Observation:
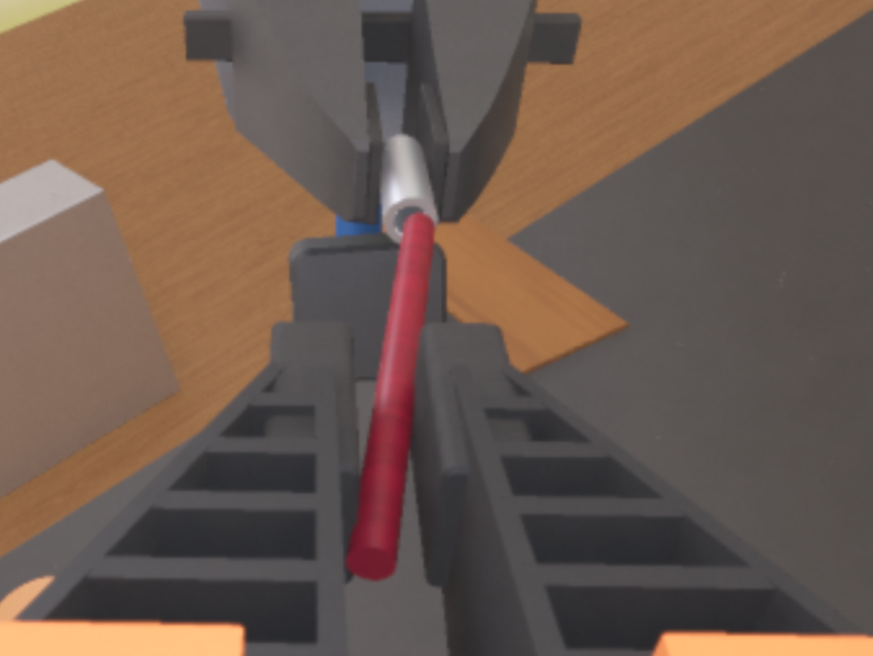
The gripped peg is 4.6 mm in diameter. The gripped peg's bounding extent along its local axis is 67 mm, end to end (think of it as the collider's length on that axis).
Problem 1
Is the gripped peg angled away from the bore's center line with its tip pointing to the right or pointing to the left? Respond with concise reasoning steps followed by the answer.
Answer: Tip at (419, 227)
50 mm back along its center line: (388, 446)
If it were straight, that would be at (461, 457)
The difference has a component of 70.2 px to the left
At about 9.51 px/mm, that's 70.2 / 9.51 = 7.4 mm
Its rear end leans asin(7.4 / 50) = 9° that way, so its tip points to the right
Final answer: Right

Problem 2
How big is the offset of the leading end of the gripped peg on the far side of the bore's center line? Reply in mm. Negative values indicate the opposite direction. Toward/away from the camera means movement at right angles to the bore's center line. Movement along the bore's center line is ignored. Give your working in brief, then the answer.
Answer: Tip at (419, 227), bore at (410, 221)
Gap along the axis ≈ 10.6 mm
Pushed straight in, it lands at (413, 194)
Its miss has a component of 25.5 px nearer to the camera
Scale that way ≈ 5.65 px/mm
Offset = 25.5 / 5.65 = 4.5 mm
Final answer: -4.5

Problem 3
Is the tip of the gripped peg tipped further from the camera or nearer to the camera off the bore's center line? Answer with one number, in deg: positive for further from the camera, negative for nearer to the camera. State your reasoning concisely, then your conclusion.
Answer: Tip at (419, 227)
50 mm back along its center line: (388, 446)
If it were straight, that would be at (461, 457)
The difference has a component of 19.0 px nearer to the camera
At about 6.87 px/mm, that's 19.0 / 6.87 = 2.8 mm
Its rear end leans asin(2.8 / 50) = 3° that way, so its tip points further from the camera
Final answer: +3

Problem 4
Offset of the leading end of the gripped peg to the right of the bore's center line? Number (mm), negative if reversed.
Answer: +1.1
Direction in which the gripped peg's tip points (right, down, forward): [0.18, -0.63, 0.75]
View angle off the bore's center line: 29 deg
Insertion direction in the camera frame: [0.02, -0.66, 0.75]
